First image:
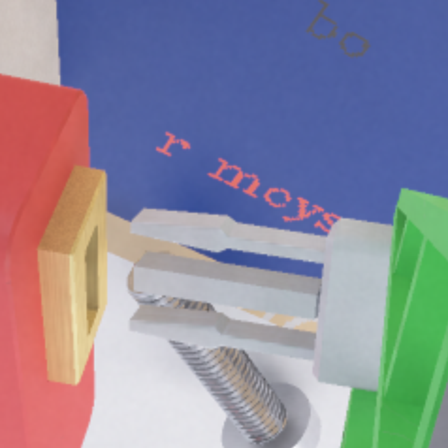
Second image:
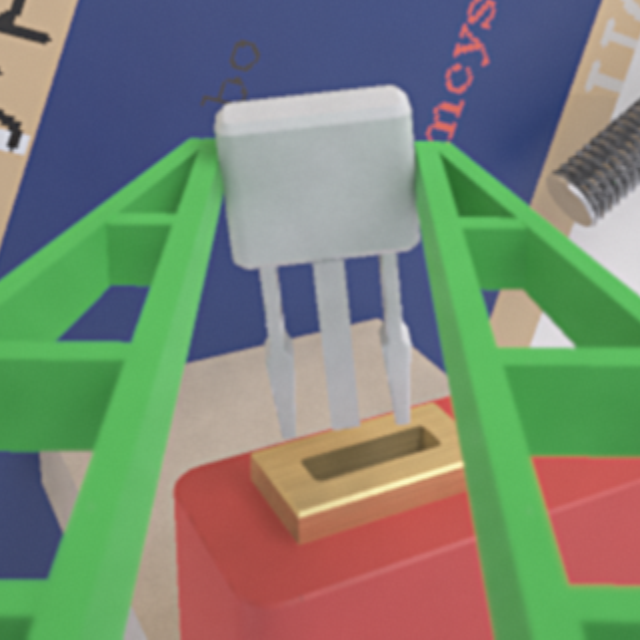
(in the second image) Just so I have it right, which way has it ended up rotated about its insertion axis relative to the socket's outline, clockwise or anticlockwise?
Clockwise
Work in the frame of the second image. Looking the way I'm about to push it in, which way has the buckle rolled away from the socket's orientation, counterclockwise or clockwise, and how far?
Clockwise, 23°.
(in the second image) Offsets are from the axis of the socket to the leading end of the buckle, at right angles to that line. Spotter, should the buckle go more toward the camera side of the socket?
No
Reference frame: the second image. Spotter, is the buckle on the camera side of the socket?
Yes
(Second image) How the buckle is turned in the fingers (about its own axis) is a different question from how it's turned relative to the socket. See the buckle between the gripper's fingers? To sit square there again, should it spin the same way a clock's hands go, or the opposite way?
It should spin the same way as a clock's hands, by 4°.
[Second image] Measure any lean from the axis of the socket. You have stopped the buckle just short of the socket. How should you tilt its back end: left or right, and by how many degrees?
Right, 5°
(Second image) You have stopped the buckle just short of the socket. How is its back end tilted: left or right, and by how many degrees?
Left, 5°
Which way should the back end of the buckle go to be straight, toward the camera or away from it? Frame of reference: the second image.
Away from the camera, by 8°.
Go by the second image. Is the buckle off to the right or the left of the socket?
It's off to the left.
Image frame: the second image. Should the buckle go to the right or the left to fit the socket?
It should go to the right.
